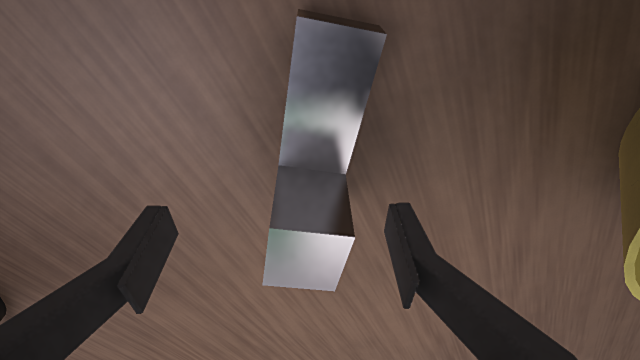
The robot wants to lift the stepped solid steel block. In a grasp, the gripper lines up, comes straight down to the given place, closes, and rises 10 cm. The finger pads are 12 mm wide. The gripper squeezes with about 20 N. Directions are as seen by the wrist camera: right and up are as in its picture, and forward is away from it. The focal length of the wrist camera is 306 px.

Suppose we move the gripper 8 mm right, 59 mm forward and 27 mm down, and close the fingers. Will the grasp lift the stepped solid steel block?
No

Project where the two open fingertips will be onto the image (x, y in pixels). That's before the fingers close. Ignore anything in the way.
(246, 258) and (376, 256)

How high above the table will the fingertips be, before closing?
22 mm
